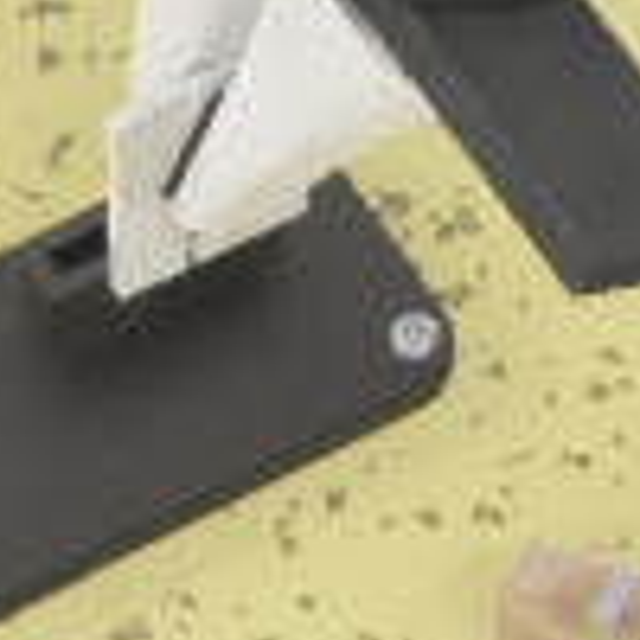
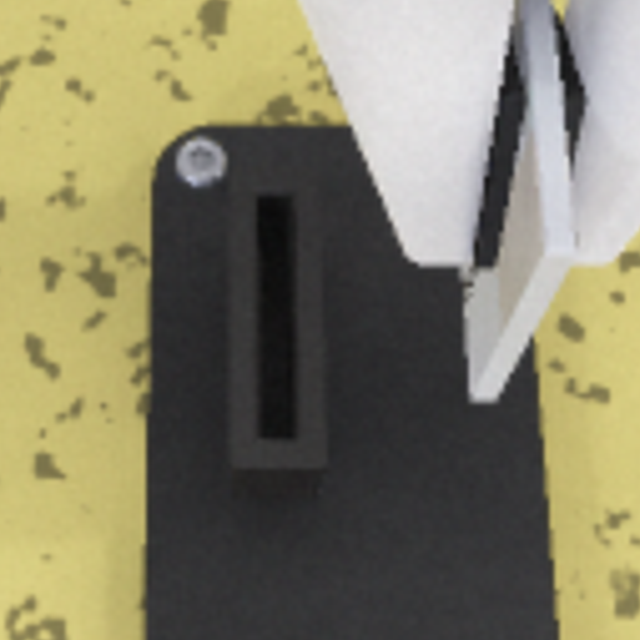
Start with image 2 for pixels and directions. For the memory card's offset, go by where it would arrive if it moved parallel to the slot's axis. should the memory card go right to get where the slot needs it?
no
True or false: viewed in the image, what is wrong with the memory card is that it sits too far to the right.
True
